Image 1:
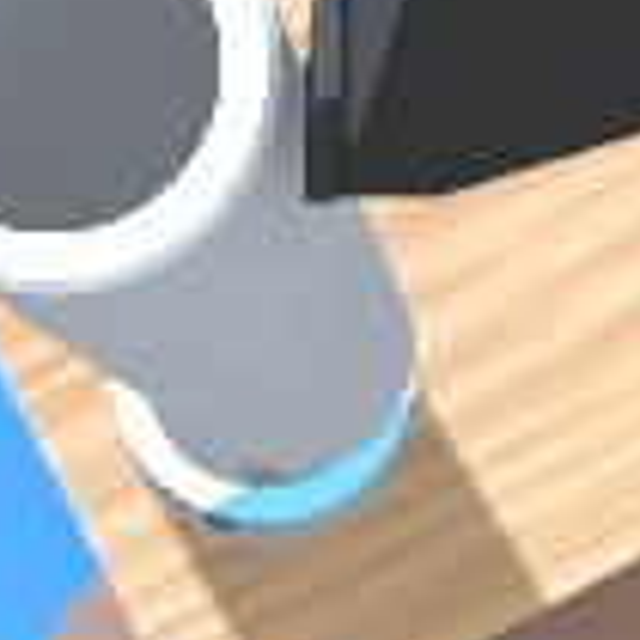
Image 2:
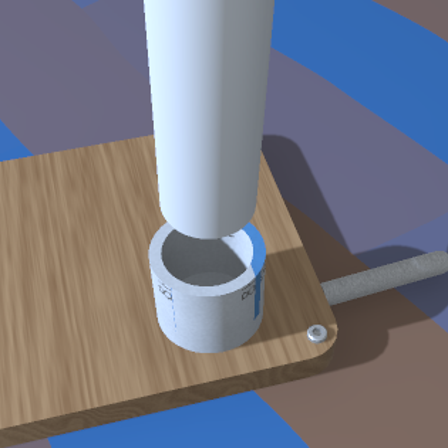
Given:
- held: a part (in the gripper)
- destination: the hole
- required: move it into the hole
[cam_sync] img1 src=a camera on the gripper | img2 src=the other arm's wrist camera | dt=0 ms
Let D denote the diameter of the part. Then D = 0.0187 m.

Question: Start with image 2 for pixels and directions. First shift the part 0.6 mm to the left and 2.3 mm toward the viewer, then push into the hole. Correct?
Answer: No. Tilt the part's top 5° away from the viewer, pivoting on its bottom. Then make that move, and guide it straight in.
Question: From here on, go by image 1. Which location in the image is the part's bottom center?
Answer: (293, 349)
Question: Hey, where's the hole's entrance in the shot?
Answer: (262, 370)
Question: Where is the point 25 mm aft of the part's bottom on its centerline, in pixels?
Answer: (266, 318)
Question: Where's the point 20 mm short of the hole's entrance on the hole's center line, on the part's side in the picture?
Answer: (261, 333)
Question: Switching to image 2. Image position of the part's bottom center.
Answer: (208, 201)
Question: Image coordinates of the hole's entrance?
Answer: (207, 251)
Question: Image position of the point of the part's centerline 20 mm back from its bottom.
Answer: (208, 122)
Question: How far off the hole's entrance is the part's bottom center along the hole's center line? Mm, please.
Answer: 11.7 mm
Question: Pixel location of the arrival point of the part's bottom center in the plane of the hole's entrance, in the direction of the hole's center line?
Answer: (209, 242)
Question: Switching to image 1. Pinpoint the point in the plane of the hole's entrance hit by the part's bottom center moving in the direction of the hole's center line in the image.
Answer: (292, 370)
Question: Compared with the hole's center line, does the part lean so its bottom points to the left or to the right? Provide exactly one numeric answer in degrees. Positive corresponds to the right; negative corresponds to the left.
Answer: 4
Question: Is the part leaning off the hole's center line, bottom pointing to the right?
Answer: yes
